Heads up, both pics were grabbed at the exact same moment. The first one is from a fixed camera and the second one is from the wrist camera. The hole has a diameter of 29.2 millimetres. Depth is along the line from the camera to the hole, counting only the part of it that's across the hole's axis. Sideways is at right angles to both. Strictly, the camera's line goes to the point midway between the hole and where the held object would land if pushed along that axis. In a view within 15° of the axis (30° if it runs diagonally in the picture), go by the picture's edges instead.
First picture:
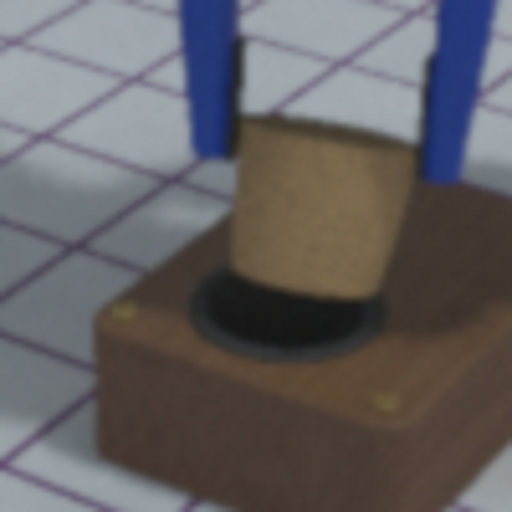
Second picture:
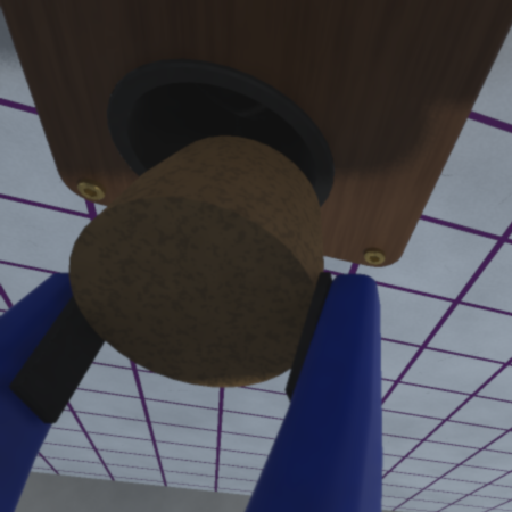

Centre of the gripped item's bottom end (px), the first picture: (305, 277)
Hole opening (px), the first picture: (287, 304)
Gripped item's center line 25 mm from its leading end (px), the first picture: (331, 132)
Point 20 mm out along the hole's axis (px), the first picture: (290, 202)
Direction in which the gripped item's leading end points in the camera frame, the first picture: [-0.17, 0.96, 0.24]
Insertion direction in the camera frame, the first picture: [-0.02, 0.83, 0.56]
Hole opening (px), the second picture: (225, 159)
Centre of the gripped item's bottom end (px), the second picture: (243, 211)
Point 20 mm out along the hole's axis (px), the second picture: (195, 259)
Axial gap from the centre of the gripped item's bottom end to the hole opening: 7.8 mm
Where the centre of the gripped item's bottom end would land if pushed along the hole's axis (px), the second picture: (253, 175)
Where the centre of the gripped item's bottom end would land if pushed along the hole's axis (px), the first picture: (303, 317)
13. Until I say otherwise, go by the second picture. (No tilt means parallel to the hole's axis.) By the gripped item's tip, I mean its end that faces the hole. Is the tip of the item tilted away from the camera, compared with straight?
Yes
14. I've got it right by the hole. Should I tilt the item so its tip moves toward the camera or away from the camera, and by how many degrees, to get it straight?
Tip toward the camera, 21°
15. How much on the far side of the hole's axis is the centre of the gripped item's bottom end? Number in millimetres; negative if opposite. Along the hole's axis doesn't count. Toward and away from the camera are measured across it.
1.3
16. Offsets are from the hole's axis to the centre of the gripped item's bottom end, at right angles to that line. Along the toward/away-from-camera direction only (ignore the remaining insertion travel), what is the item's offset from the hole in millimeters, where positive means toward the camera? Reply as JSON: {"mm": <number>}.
{"mm": -1.3}
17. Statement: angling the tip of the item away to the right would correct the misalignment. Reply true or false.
false
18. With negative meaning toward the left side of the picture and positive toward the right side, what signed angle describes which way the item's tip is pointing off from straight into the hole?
+6°
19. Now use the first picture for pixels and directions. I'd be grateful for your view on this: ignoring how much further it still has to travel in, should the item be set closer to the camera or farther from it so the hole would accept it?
farther
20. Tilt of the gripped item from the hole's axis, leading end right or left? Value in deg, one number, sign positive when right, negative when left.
-8
